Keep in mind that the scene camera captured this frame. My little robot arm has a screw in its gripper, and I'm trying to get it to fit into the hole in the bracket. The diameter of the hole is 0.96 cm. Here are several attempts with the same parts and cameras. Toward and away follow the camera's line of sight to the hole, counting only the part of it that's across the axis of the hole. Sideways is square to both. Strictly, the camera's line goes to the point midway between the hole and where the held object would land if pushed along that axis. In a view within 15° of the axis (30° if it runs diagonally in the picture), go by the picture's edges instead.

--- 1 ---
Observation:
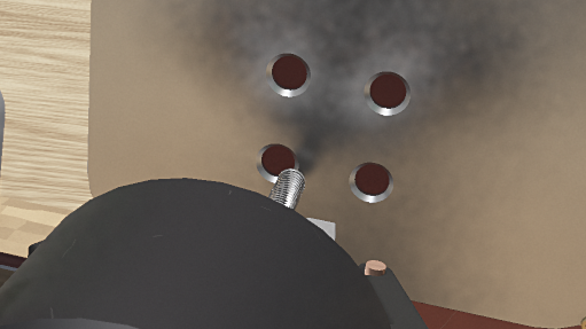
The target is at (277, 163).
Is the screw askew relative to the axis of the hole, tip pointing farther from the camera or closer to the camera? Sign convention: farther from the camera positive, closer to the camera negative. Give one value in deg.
-1
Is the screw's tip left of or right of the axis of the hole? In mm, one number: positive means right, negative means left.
5.8
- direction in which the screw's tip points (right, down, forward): [0.26, -0.52, 0.81]
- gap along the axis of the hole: 5.4 mm

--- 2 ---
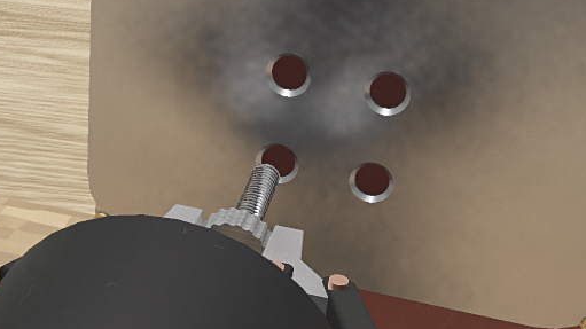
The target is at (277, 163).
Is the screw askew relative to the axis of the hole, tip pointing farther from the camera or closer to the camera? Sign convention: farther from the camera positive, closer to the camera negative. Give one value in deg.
-9
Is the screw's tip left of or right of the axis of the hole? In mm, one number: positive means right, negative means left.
-1.2
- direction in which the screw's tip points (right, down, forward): [0.28, -0.63, 0.73]
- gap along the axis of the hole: 3.7 mm

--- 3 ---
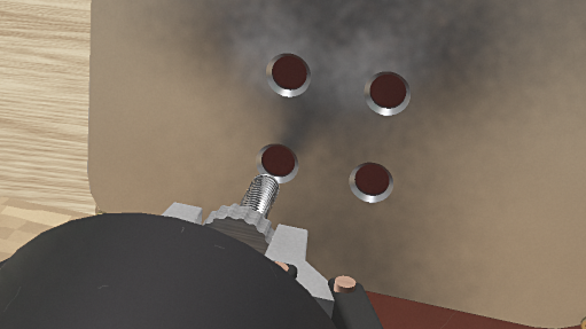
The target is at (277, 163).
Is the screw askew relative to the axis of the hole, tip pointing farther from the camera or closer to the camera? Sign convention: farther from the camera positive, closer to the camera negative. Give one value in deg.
0
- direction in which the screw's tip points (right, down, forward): [0.25, -0.51, 0.82]
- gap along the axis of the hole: 13.8 mm

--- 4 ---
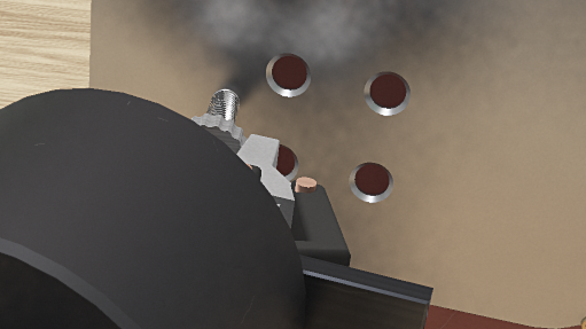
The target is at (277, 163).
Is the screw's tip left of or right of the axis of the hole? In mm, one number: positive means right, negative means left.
-20.6
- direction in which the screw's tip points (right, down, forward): [0.12, -0.54, 0.84]
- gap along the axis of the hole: 0.6 mm

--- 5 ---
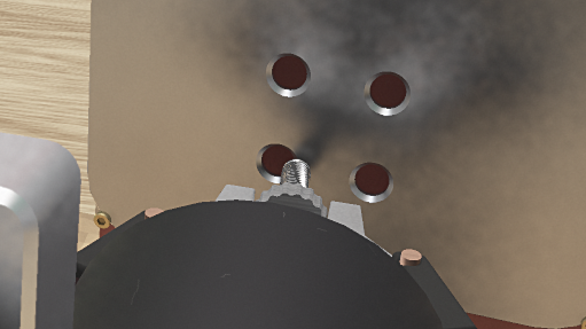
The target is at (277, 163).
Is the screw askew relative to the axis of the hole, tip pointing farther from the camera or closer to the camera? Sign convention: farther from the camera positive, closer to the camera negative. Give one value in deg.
6
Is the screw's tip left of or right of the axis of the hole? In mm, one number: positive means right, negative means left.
5.8
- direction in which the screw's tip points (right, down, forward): [0.11, -0.47, 0.87]
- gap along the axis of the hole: 3.3 mm

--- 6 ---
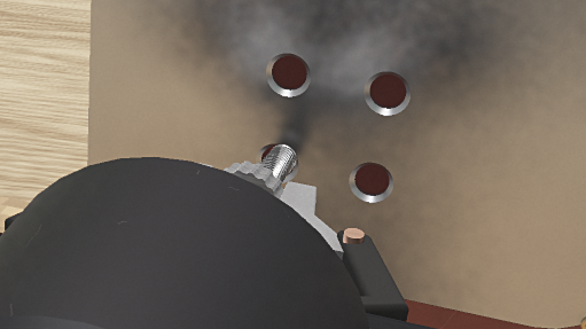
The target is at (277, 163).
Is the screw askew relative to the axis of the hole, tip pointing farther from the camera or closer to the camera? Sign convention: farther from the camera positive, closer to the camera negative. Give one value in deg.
2
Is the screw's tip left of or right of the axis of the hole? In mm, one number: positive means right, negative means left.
0.8
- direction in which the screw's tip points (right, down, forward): [0.33, -0.43, 0.84]
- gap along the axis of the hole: 3.2 mm

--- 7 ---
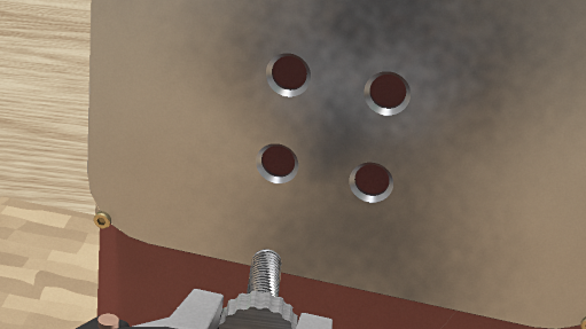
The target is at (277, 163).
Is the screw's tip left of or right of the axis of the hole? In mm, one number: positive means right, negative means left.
8.7
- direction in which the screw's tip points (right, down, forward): [0.09, -0.53, 0.84]
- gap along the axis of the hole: 30.5 mm

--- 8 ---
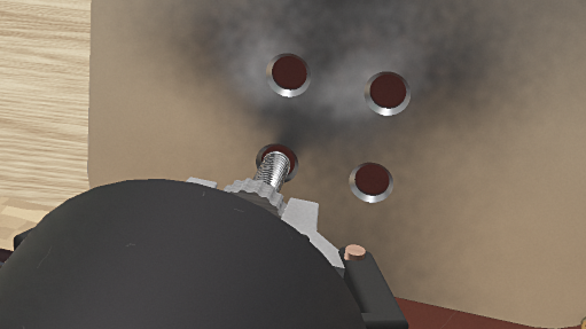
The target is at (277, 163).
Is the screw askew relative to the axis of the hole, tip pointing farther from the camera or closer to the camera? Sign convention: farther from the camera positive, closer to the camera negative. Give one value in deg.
0
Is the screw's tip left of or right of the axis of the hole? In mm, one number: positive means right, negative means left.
0.0
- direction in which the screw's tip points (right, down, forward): [0.25, -0.51, 0.82]
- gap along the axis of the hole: 0.2 mm
